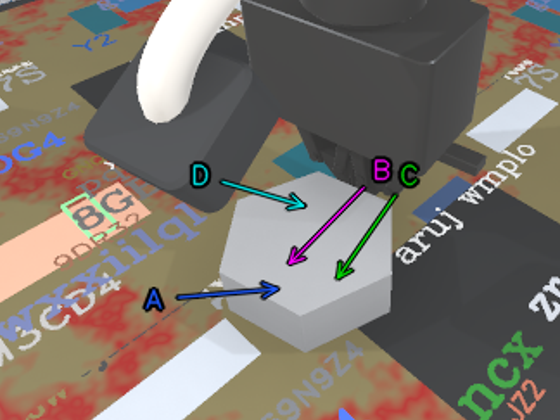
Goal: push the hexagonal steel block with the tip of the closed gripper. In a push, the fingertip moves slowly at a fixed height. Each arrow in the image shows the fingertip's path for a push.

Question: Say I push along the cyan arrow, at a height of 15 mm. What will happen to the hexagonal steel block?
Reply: It slides, and turns clockwise by about 20° (seen from above).
